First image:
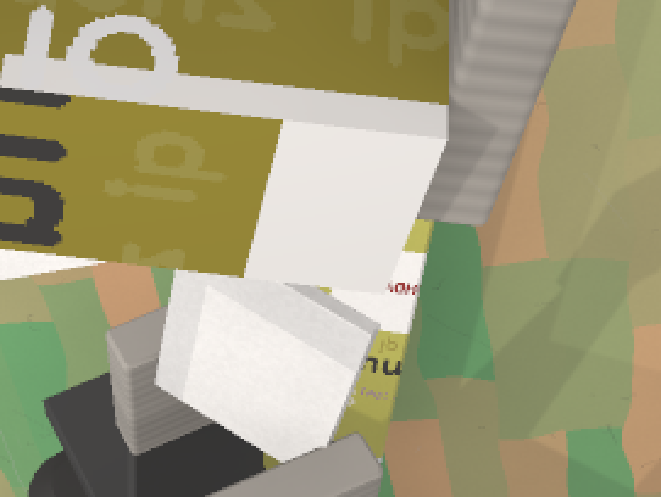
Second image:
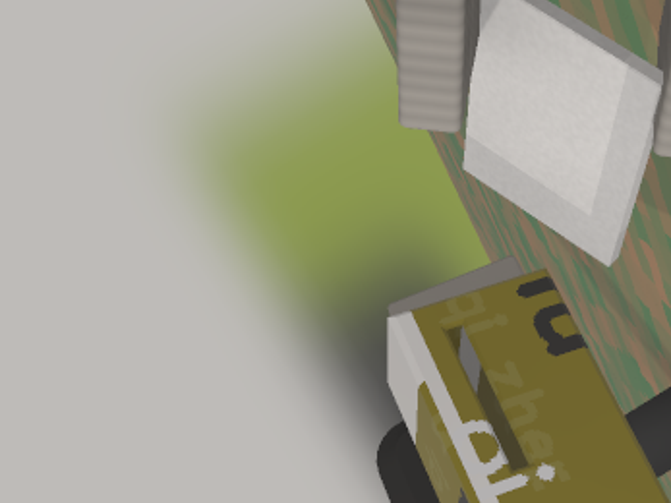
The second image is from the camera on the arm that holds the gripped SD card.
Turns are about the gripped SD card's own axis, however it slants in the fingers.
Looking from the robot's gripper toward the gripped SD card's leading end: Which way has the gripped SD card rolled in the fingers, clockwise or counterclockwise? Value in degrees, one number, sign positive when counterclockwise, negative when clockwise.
-31

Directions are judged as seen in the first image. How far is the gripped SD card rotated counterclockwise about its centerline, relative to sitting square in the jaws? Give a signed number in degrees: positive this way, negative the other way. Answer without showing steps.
31

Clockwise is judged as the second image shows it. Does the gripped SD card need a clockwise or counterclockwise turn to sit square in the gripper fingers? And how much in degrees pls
Counterclockwise, 31°

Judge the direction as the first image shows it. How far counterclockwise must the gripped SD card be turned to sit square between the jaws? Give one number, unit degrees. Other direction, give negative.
-31

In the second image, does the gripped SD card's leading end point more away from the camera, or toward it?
Away
